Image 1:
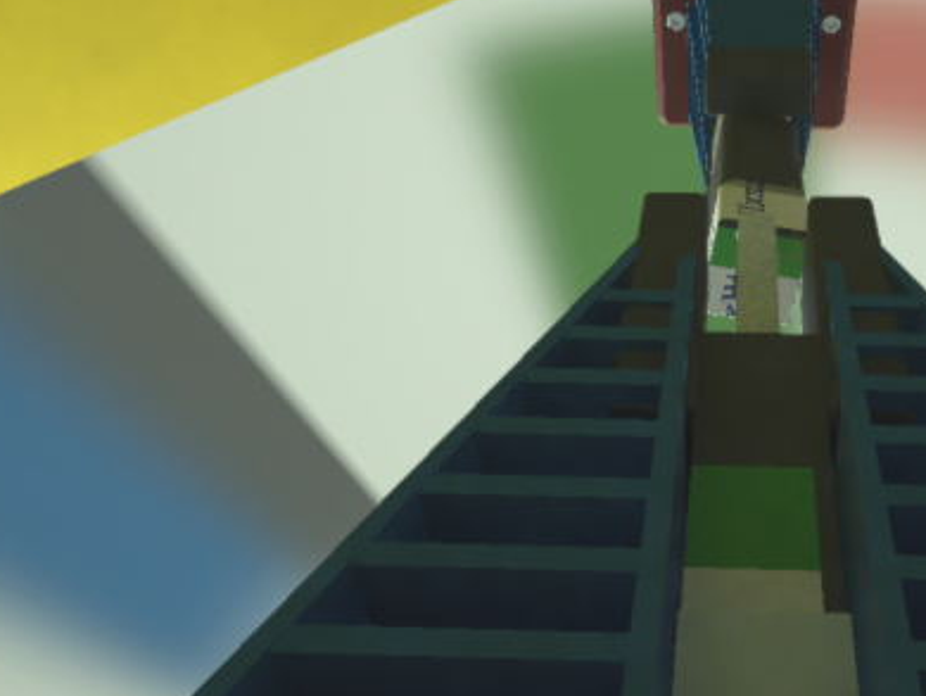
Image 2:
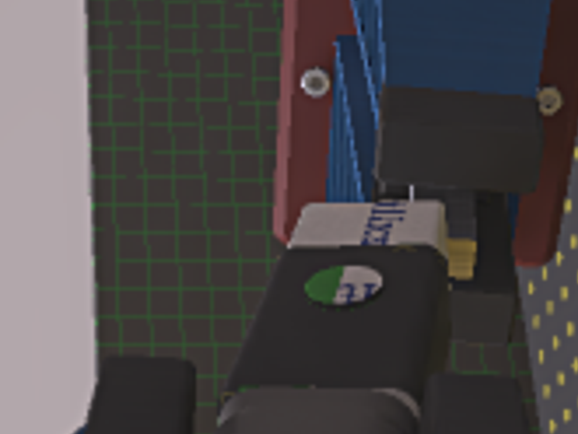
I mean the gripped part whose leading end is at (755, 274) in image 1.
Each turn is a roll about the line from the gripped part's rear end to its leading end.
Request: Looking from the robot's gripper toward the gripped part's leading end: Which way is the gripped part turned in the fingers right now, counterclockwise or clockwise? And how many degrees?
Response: 10° counterclockwise
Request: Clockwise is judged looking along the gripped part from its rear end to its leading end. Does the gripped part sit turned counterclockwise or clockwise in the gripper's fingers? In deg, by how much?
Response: 10° counterclockwise
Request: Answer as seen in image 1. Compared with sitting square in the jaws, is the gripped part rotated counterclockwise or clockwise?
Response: clockwise
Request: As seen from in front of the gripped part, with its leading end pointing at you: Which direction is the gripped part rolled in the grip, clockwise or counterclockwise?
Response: clockwise
